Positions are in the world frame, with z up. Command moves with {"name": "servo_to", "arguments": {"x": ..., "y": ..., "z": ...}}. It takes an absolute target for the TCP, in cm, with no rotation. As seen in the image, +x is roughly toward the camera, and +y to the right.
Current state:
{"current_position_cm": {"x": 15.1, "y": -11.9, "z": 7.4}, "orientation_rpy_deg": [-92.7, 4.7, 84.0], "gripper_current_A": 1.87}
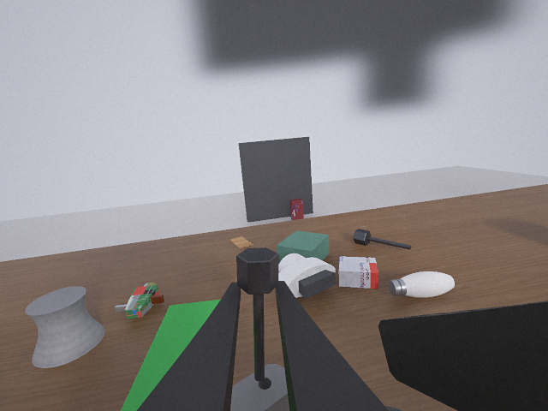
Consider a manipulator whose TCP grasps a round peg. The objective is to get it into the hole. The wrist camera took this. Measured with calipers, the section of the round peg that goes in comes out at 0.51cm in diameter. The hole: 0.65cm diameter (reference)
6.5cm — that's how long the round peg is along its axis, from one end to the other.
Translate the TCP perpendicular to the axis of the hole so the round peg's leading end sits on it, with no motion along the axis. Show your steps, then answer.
Now at {"x": 15.1, "y": -11.9, "z": 7.4}
Move by {"x": 0.0, "y": 0.2, "z": 0.0}
x: 15.1 + 0.0 = 15.1
y: -11.9 + 0.2 = -11.7
z: 7.4 + 0.0 = 7.4
So: {"name": "servo_to", "arguments": {"x": 15.1, "y": -11.7, "z": 7.4}}
